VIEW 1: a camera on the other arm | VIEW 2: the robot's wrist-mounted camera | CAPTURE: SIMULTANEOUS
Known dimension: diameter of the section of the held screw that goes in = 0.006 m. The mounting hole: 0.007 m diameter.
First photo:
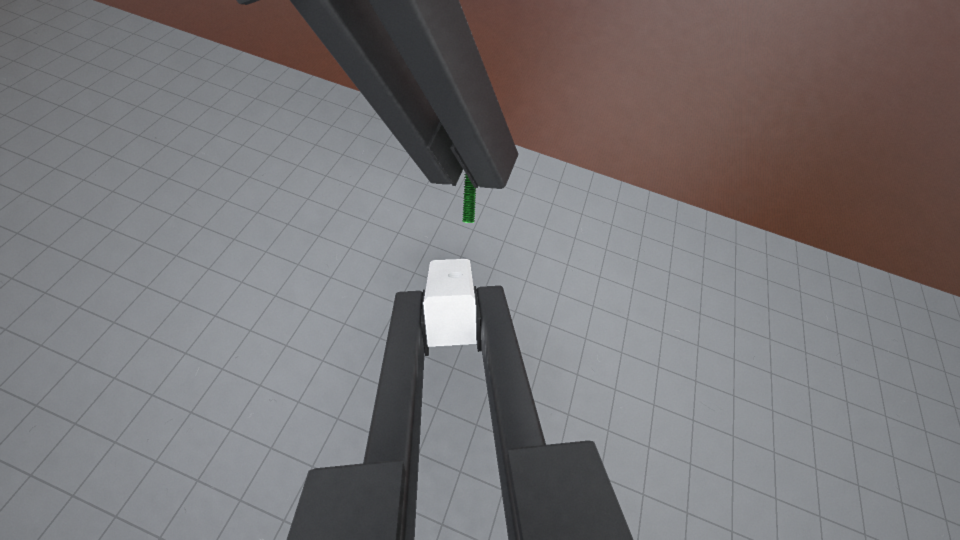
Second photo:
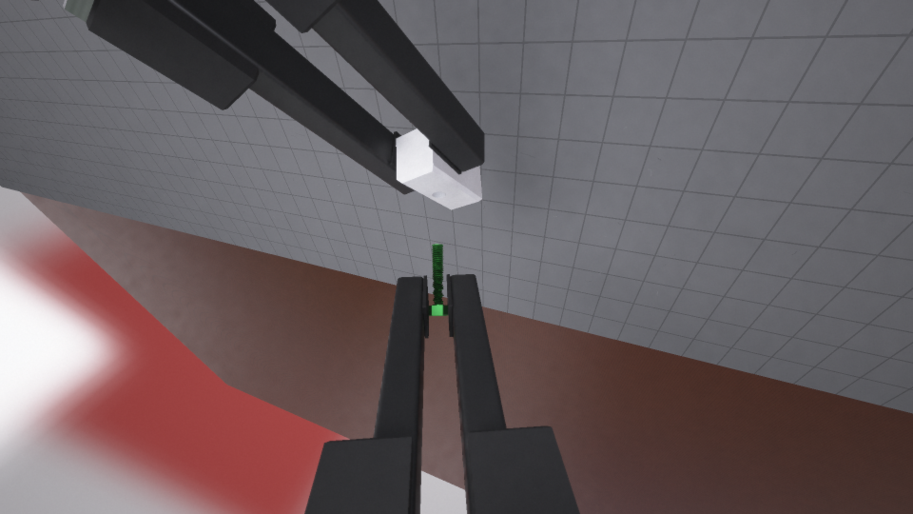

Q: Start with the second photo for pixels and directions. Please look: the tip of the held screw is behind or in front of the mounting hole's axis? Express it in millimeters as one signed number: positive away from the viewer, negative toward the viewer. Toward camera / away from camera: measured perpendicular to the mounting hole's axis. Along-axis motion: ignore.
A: 9.8
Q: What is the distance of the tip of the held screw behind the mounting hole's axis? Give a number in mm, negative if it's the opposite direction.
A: 9.8
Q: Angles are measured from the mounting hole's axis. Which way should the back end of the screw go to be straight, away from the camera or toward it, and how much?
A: Toward the camera, 6 degrees.
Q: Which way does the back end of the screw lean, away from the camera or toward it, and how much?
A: Away from the camera, 6 degrees.
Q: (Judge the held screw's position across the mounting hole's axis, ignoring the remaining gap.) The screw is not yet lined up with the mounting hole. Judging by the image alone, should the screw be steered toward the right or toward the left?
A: Toward the right
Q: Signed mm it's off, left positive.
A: 1.9 mm
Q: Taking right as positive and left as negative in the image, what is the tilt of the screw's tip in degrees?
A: 2°
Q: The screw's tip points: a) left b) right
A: b
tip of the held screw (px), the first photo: (468, 221)
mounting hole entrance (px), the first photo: (455, 274)
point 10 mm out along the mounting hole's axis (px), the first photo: (454, 254)
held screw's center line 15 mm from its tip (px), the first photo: (470, 188)
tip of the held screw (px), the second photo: (437, 244)
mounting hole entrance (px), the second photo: (439, 194)
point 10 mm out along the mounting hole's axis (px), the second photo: (440, 213)
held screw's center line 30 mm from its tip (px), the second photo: (438, 304)
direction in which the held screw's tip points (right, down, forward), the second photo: [-0.02, -0.99, 0.14]
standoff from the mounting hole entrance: 23.2 mm
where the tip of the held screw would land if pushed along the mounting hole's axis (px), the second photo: (435, 203)
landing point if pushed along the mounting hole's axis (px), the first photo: (469, 268)
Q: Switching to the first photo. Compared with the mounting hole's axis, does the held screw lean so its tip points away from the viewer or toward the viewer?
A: toward
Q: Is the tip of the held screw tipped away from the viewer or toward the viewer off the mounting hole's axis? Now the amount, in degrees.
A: toward, 4°
